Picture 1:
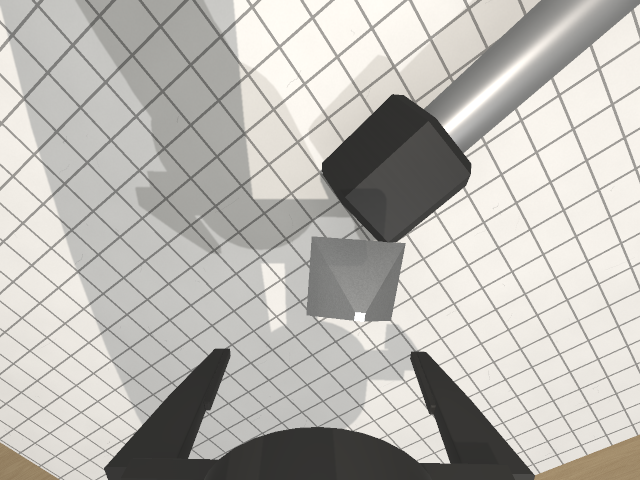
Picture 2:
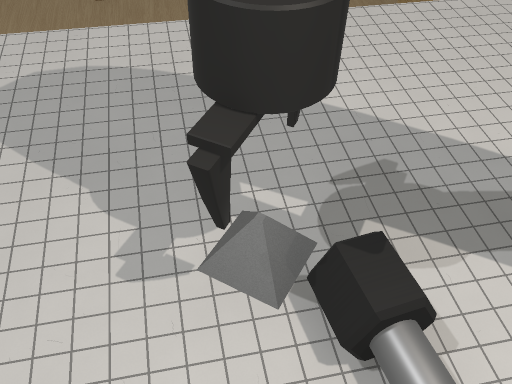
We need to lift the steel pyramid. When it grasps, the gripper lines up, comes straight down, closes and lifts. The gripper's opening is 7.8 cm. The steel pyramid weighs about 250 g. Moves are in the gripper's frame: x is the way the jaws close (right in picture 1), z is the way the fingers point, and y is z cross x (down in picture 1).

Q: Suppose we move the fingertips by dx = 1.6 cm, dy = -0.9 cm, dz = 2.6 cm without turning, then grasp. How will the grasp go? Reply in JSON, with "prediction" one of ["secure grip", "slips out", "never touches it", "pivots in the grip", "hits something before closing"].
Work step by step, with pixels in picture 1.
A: Open fingertips: [275, 301] and [431, 303]
Their height above the table: 2.2 cm
Way in: clear.
The fingers overlap it by 1.1 cm from their tips.
They meet a corner or a slope.
That's too steep for friction to hold.
Answer: {"prediction": "slips out"}

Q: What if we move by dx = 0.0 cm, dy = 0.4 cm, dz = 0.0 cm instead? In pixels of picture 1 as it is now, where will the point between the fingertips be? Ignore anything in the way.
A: [320, 359]

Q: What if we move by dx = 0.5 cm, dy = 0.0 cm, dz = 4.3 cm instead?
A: [330, 299]

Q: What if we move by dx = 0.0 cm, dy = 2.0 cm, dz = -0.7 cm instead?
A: [319, 401]

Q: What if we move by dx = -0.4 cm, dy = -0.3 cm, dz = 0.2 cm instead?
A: [311, 345]

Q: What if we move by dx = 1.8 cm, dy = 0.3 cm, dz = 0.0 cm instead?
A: [361, 358]

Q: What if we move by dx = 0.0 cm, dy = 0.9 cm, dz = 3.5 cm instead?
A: [320, 321]
